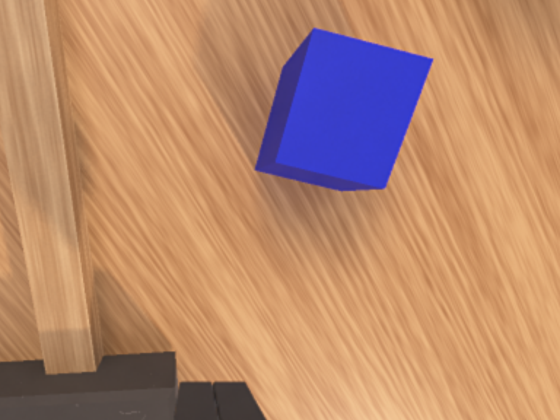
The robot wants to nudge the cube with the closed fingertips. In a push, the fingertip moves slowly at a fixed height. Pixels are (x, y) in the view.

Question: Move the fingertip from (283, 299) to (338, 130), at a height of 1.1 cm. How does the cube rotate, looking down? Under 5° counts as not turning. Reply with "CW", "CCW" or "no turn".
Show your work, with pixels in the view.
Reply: In the view, it goes mostly up.
The center of mass is at (329, 123). Projected to the push's height, it's at (322, 127).
The push's line passes right of the center of mass.
Pushing up, right of the center of mass, turns it counterclockwise.
Answer: CCW
